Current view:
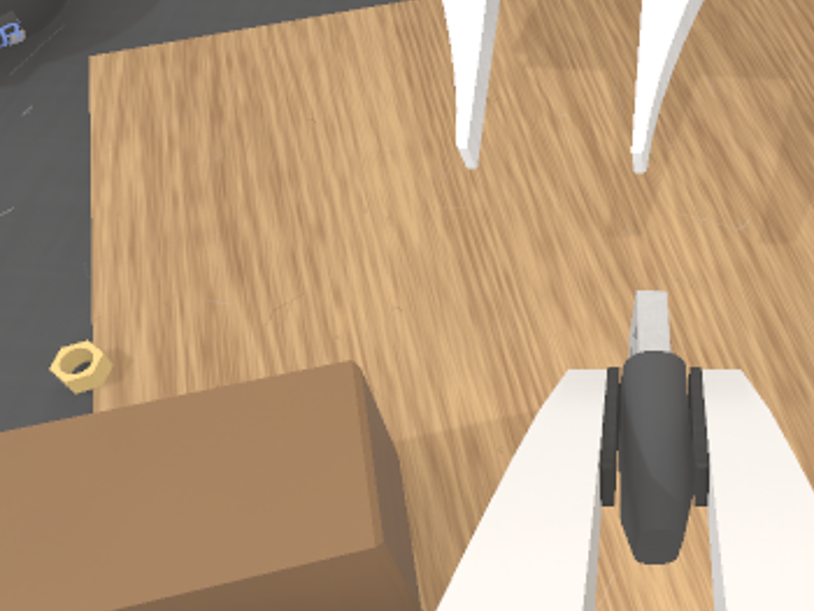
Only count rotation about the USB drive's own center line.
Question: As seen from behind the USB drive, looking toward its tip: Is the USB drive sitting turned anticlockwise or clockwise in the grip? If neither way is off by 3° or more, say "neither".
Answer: clockwise
